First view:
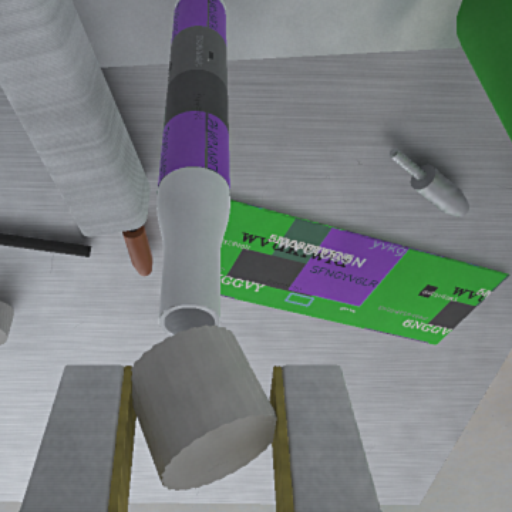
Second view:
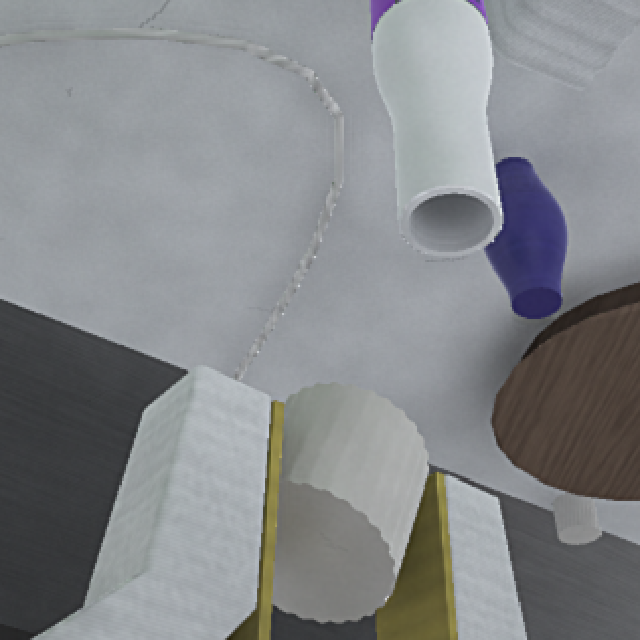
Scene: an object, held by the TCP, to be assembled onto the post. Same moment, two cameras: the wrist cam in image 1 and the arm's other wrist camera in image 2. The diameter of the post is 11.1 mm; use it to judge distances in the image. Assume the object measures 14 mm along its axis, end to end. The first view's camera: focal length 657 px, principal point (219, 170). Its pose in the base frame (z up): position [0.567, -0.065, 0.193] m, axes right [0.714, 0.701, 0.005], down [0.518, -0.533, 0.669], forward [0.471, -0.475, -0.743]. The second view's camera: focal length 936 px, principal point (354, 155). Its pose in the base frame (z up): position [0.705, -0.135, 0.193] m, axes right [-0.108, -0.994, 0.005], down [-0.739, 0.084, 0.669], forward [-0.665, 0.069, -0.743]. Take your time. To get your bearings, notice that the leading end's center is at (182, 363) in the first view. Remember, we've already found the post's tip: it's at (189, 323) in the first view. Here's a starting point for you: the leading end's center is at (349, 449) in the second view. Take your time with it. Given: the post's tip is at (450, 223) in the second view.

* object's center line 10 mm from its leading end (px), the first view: (211, 428)
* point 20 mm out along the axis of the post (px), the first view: (185, 431)
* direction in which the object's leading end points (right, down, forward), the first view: [-0.41, -0.64, 0.65]
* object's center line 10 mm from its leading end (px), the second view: (317, 523)
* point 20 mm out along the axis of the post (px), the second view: (469, 384)
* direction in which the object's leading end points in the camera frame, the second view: [0.28, -0.40, 0.87]
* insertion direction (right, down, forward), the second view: [0.00, -0.67, 0.74]
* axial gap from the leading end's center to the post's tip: 18.6 mm
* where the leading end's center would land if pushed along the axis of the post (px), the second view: (348, 303)
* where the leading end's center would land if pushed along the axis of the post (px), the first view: (186, 260)
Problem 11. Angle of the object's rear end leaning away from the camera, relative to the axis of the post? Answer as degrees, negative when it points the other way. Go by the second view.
-19
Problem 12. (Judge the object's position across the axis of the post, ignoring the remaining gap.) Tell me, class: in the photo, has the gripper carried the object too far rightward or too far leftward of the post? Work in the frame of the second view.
It has carried it too far leftward.
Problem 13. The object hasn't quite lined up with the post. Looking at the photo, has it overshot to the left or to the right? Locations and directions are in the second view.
It has overshot to the left.
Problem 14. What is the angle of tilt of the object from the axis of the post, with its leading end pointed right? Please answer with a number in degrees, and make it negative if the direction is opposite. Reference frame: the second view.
15
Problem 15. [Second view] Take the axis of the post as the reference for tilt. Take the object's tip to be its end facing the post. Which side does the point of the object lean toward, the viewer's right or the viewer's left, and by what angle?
The viewer's right, 15°
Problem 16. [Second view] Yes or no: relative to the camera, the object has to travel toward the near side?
Yes
